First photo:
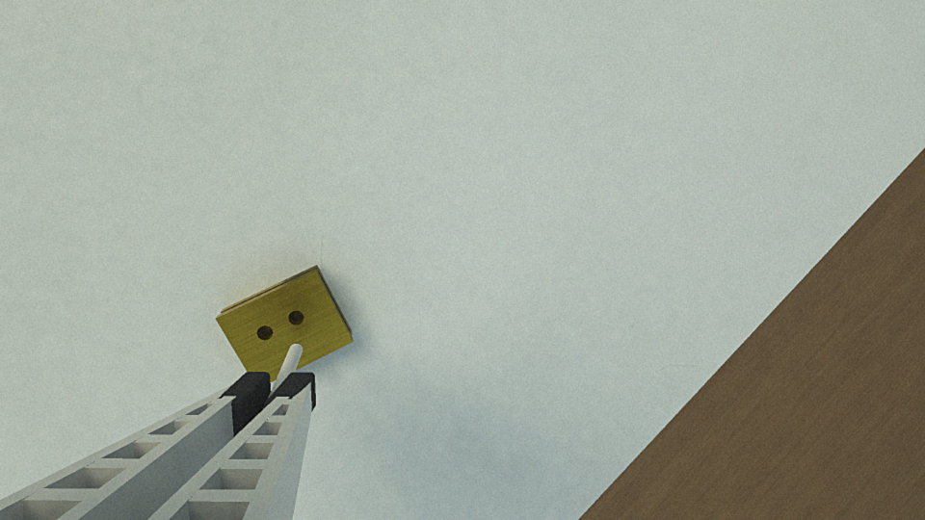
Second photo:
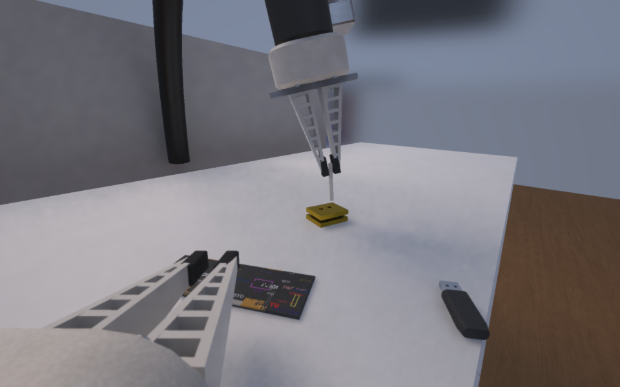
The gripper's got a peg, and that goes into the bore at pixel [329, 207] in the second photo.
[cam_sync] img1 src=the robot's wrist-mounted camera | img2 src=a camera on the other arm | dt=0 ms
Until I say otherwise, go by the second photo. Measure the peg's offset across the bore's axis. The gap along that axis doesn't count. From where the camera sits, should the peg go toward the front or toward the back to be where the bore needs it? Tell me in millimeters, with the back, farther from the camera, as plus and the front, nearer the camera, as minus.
+7.5 mm

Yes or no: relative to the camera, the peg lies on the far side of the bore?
No

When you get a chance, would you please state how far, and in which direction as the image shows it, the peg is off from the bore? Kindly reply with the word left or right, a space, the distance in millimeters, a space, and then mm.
right 2.2 mm

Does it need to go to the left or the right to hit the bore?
left

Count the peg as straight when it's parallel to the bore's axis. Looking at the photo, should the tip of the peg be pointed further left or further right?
It should be pointed further left.

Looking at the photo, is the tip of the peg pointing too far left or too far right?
It's pointing too far right.

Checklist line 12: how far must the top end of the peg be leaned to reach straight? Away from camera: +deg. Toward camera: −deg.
6°
